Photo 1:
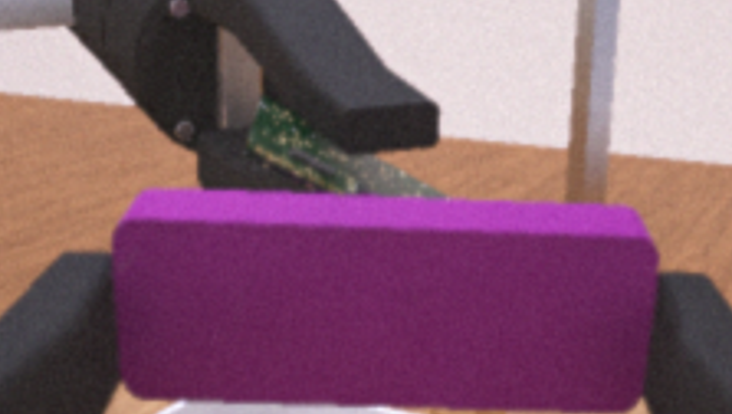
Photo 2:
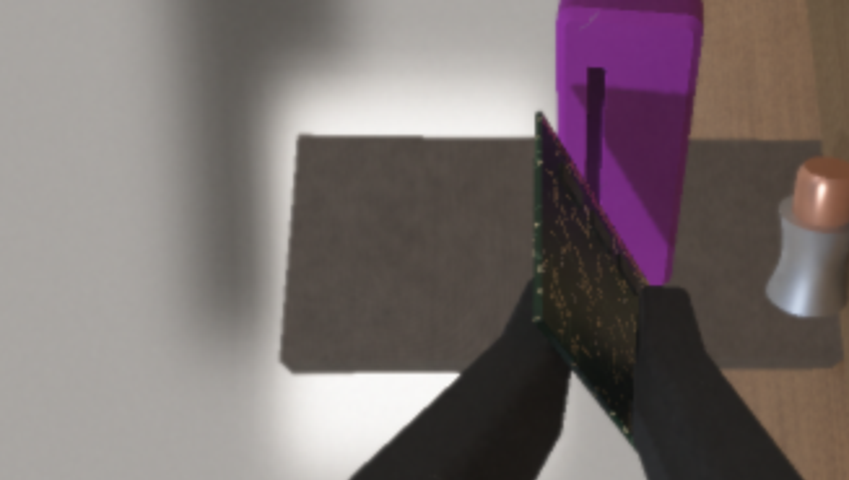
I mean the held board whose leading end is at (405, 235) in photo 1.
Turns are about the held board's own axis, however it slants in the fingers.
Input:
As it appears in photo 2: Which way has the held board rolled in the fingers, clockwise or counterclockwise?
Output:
counterclockwise
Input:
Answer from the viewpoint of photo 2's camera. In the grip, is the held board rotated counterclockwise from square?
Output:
yes
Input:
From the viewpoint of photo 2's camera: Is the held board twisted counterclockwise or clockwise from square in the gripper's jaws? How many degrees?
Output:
counterclockwise, 28 degrees
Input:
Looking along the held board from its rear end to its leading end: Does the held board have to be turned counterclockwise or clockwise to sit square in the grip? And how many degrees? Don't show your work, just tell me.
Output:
clockwise, 28 degrees
